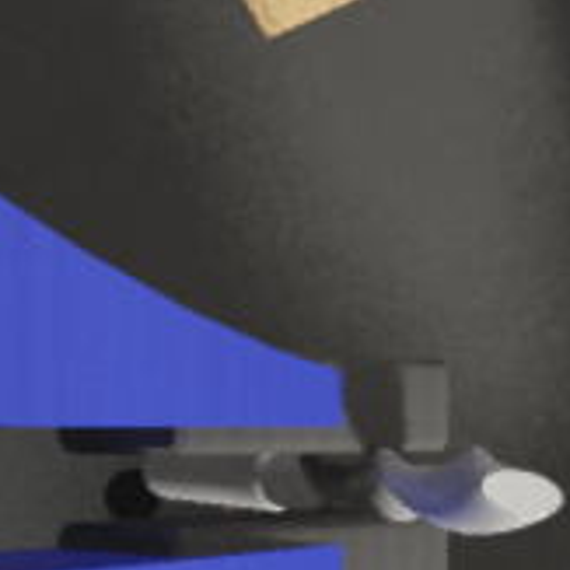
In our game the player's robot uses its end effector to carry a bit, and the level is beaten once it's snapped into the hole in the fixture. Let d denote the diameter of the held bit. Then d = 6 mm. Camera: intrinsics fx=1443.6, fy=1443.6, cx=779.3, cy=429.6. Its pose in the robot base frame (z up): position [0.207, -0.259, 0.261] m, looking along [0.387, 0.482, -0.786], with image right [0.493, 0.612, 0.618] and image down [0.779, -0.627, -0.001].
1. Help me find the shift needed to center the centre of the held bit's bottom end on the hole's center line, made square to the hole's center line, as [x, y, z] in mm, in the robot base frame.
[3.4, -1.3, 0.0]
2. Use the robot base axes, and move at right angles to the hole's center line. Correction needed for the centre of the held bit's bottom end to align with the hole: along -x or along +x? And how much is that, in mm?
+x, 3.4 mm
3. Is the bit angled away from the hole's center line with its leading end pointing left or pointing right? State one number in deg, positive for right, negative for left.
-1.1
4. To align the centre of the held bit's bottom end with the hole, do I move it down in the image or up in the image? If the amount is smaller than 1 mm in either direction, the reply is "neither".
down
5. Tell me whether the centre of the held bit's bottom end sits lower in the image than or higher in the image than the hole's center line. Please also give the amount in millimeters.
higher, 3.4 mm
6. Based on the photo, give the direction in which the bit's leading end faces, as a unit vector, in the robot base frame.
[-0.01, -0.01, -1.00]
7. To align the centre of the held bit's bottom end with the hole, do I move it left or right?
right
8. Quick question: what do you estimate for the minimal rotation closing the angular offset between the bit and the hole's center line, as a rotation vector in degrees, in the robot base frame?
[1, -1, 0]
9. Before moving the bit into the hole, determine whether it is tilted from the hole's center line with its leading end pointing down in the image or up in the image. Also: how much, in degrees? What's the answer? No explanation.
0.0°
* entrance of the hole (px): (133, 495)
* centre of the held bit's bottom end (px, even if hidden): (171, 468)
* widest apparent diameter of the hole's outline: 58 px
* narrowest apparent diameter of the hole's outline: 54 px
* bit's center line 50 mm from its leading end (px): (373, 482)
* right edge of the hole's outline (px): (162, 494)
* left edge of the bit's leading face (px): (147, 469)
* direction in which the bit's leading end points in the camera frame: [-0.63, 0.00, 0.77]
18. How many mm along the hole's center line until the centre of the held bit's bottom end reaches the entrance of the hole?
Unclear from nearly end-on: roughly 10 to 29 mm. A look from the side would help.
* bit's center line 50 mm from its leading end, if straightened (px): (361, 482)
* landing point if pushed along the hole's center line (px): (123, 465)
